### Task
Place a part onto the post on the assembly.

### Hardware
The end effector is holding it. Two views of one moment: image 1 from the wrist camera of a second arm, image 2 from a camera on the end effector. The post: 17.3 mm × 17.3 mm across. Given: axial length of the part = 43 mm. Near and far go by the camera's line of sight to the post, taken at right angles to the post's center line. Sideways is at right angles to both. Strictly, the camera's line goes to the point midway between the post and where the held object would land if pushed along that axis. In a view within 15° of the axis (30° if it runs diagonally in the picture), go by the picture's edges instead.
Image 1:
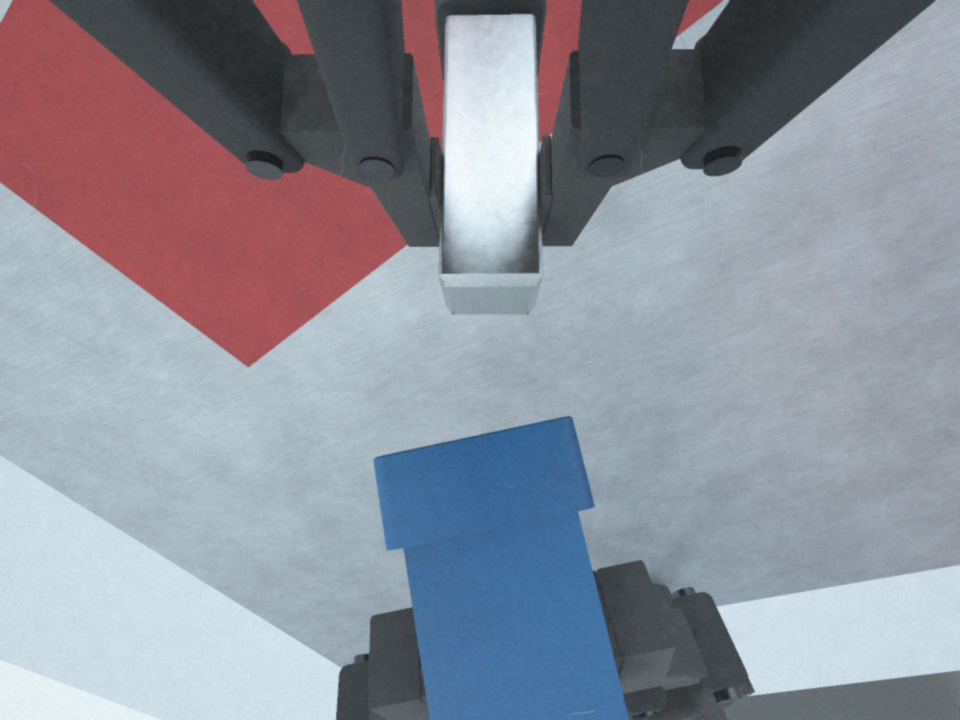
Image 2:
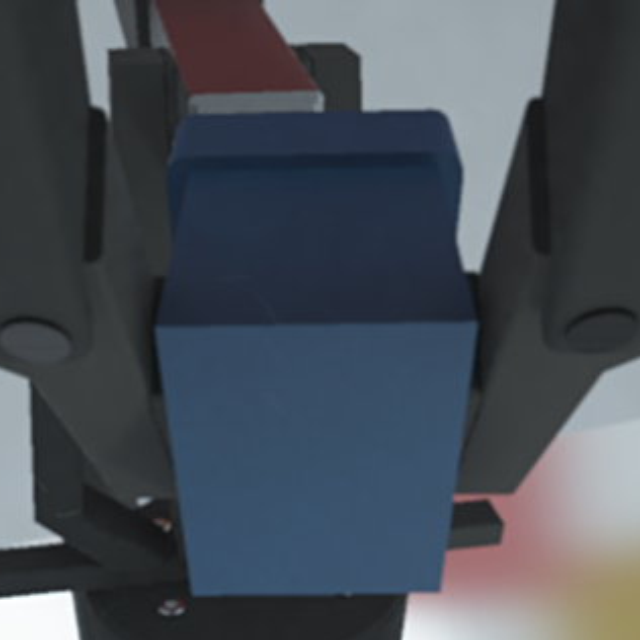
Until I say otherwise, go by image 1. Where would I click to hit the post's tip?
(490, 301)

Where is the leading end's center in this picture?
(478, 441)

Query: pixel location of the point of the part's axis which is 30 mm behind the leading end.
(517, 637)

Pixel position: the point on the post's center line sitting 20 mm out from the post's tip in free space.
(490, 412)

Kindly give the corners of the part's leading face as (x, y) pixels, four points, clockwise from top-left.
(368, 457), (574, 414), (554, 429), (412, 459)

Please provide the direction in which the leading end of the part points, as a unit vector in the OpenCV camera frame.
[-0.20, -0.95, 0.23]

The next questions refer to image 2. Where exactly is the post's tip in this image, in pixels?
(259, 173)

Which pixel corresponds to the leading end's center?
(313, 255)

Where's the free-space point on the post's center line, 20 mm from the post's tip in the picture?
(288, 237)

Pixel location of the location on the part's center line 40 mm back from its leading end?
(315, 455)

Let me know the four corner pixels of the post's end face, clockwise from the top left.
(199, 109), (317, 105), (312, 231), (204, 237)

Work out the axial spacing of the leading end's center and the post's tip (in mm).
24.8 mm

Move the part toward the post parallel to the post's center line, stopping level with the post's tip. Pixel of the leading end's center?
(274, 174)

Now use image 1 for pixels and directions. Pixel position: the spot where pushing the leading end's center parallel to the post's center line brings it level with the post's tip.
(479, 301)

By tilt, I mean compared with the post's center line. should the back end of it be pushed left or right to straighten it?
left

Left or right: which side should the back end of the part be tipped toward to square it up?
Left

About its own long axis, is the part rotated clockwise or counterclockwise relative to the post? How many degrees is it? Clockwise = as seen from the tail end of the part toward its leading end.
Counterclockwise, 3°

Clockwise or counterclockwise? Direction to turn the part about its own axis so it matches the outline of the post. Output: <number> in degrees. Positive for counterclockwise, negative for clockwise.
-3

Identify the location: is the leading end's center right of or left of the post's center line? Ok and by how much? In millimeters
Left, 2.1 mm

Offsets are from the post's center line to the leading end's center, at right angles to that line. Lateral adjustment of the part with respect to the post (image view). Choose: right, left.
Right

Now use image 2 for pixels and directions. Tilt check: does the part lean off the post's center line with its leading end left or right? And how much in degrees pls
Right, 11°

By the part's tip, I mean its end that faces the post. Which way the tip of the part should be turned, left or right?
It should be turned to the left.
